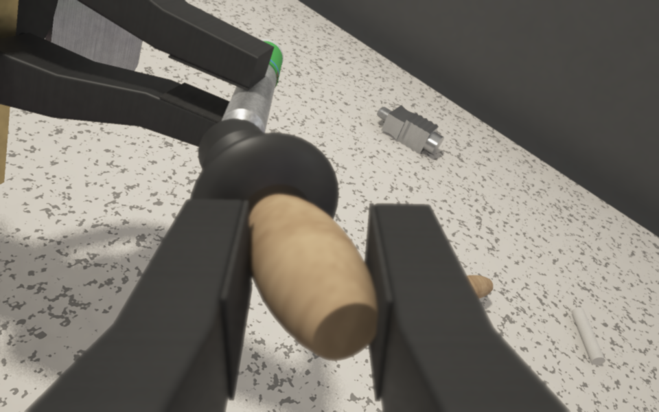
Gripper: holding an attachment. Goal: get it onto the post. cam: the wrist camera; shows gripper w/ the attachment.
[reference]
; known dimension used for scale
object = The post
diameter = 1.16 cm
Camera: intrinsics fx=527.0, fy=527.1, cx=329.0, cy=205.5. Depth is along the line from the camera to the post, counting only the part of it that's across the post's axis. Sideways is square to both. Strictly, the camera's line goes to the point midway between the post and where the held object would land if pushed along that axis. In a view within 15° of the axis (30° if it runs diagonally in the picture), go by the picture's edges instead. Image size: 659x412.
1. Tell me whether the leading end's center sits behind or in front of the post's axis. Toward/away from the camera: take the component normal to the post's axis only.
In front
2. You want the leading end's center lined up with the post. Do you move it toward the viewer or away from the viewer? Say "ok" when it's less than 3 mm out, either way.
ok
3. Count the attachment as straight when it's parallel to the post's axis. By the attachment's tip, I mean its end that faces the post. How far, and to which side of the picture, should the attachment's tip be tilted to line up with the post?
19° to the right
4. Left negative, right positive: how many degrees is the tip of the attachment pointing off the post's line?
-19°
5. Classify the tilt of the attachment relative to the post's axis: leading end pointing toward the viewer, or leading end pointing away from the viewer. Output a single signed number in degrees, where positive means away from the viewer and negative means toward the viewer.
8
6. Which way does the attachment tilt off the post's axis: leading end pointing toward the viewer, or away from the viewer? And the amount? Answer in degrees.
8° away
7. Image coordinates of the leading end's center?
(233, 151)
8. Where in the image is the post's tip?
(241, 133)
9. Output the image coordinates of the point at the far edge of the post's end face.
(237, 146)
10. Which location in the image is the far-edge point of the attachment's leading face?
(224, 183)
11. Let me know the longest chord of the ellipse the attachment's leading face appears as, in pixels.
71
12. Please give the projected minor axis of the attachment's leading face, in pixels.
64
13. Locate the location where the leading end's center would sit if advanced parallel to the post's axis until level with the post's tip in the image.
(241, 127)
